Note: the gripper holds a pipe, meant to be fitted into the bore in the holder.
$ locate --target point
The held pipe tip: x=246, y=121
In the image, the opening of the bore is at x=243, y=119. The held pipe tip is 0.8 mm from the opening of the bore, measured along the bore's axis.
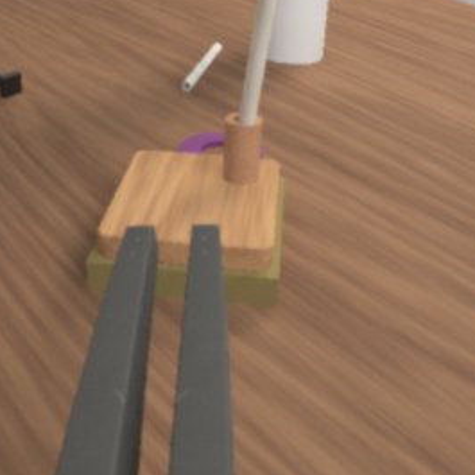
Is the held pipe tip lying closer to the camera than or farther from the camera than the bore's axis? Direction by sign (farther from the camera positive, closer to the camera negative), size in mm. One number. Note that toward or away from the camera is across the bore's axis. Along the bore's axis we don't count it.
-4.1

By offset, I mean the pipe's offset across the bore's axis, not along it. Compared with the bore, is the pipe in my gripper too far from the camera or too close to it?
It's too close to the camera.

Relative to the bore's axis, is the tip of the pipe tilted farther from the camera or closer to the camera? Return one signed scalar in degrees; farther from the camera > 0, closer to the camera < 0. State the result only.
+9

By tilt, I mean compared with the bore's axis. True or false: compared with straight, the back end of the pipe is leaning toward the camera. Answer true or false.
true

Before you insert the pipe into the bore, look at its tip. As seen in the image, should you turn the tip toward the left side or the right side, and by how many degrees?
The right side, 5 degrees

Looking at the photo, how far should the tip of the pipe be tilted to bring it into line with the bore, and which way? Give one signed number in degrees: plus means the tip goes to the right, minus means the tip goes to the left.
5°
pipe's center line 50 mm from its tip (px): x=263, y=21
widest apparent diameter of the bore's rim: 20 px
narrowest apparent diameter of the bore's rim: 8 px
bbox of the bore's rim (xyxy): [233, 115, 253, 123]
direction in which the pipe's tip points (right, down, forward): [-0.15, 0.74, 0.66]
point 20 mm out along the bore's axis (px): x=246, y=78
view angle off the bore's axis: 68°
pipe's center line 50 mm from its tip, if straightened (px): x=253, y=15
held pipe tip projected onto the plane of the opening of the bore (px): x=246, y=122
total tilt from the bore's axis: 10°
